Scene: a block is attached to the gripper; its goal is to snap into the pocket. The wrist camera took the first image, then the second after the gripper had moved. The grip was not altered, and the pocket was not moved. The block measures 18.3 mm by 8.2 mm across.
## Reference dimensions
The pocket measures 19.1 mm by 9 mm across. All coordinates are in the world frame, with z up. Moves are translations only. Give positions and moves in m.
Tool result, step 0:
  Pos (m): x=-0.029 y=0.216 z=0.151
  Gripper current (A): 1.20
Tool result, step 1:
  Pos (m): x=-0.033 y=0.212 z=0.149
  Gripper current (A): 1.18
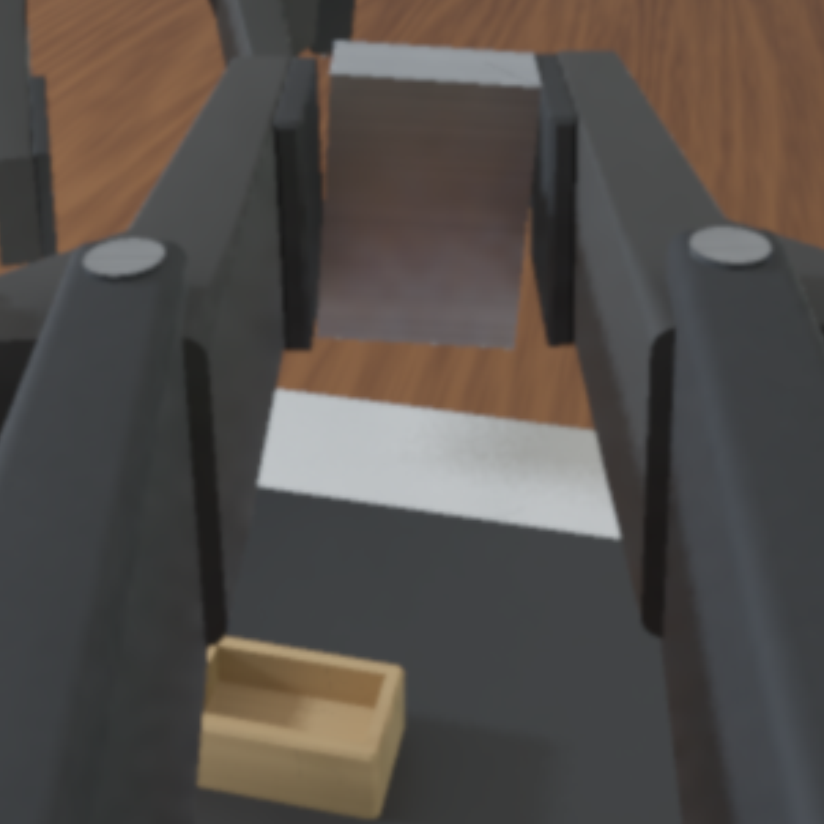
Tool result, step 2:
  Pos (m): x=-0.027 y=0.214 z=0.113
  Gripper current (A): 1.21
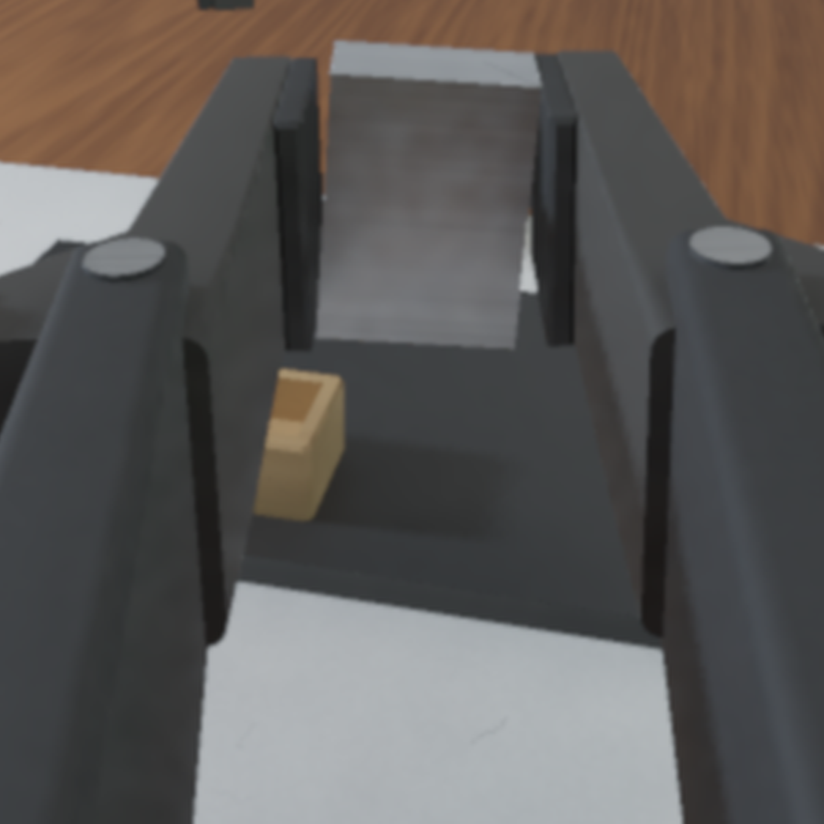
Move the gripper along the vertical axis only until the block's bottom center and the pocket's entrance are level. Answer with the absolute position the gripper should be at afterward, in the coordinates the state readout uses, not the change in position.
x=-0.027 y=0.214 z=0.105

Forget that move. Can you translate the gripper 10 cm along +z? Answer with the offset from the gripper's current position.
x=0.000 y=0.000 z=0.100
